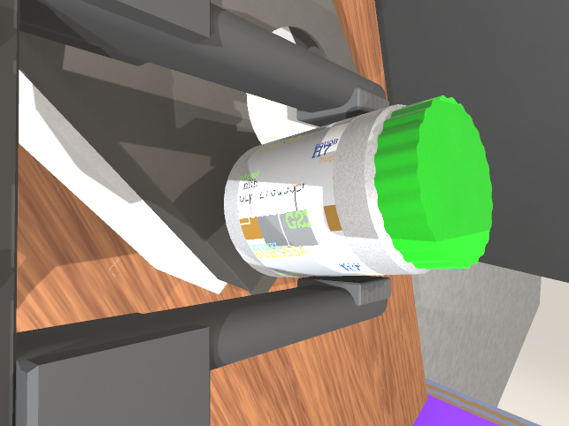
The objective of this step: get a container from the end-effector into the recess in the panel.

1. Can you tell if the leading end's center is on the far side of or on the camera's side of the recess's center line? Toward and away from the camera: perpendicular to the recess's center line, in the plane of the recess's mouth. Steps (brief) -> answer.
Leading end at (275, 210), recess at (295, 96)
Gap along the axis ≈ 14.1 mm
Pushed straight in, it lands at (249, 204)
Its miss has a component of 35.1 px towards the camera
Scale that way ≈ 1.76 px/mm
Offset = 35.1 / 1.76 = 19.9 mm
Final answer: Camera's side

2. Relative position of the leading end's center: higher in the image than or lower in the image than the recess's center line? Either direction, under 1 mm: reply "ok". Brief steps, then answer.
Leading end at (275, 210), recess at (295, 96)
Gap along the axis ≈ 14.1 mm
Pushed straight in, it lands at (249, 204)
Its miss has a component of 112.7 px down in the image
Scale that way ≈ 2.52 px/mm
Offset = 112.7 / 2.52 = 44.7 mm
Final answer: Lower

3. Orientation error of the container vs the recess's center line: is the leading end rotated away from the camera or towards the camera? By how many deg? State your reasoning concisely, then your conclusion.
If it were straight, the container would be seen about 48° from end-on
It's seen about 43° from end-on
Its rear end leans 48 - 43 = 5° towards the camera, so its leading end points away from the camera
Final answer: Away, 5°

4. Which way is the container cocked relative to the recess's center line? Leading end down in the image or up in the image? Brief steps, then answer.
Leading end at (275, 210)
50 mm back along its center line: (388, 192)
If it were straight, that would be at (393, 237)
The difference has a component of 44.4 px up in the image
At about 3.25 px/mm, that's 44.4 / 3.25 = 13.7 mm
Its rear end leans asin(13.7 / 50) = 16° that way, so its leading end points down in the image
Final answer: Down
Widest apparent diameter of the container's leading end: 121 px
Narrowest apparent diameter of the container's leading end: 90 px
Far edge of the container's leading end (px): (316, 208)
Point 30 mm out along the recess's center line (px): (355, 98)
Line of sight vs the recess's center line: 48°
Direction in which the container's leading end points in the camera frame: [-0.78, 0.10, 0.62]
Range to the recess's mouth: 19.1 cm
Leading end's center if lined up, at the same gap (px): (322, 97)
